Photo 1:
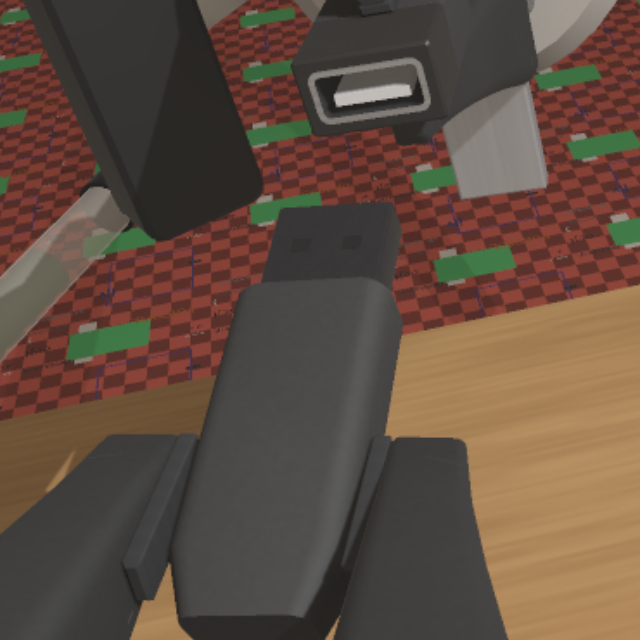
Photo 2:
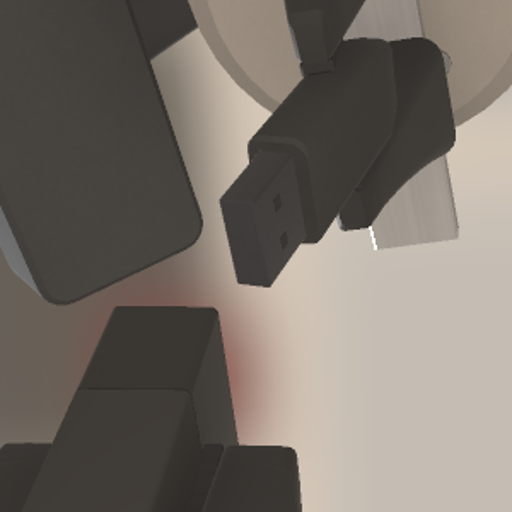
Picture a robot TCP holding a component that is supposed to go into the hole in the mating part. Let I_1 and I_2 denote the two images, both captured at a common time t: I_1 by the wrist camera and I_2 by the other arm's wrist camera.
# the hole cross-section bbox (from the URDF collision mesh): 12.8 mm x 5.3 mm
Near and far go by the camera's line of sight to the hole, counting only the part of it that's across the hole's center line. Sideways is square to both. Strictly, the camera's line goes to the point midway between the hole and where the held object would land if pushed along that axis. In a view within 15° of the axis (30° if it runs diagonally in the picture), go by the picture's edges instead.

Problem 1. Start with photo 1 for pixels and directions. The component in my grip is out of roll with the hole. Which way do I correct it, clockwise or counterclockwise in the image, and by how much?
Counterclockwise, by 3°.

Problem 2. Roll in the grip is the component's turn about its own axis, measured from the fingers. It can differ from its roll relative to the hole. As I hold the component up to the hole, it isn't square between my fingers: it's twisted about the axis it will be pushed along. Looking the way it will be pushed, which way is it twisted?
Counterclockwise

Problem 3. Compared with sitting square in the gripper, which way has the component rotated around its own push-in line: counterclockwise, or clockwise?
It has rotated counterclockwise, by 6 degrees.

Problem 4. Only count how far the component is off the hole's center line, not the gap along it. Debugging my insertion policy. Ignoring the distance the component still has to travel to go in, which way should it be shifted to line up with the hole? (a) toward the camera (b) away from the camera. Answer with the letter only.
a

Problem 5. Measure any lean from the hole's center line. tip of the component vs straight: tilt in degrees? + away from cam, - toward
-15°

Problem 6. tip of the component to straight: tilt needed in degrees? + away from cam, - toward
+15°

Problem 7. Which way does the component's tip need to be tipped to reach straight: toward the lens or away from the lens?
Away from the lens, by 15°.

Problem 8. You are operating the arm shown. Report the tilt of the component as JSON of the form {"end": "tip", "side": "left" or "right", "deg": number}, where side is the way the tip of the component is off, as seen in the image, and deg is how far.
{"end": "tip", "side": "left", "deg": 6}

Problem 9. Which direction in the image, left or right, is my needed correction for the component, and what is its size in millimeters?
Left, 2 mm

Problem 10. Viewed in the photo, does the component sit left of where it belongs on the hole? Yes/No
No

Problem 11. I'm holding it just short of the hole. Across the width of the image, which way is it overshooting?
To the right.
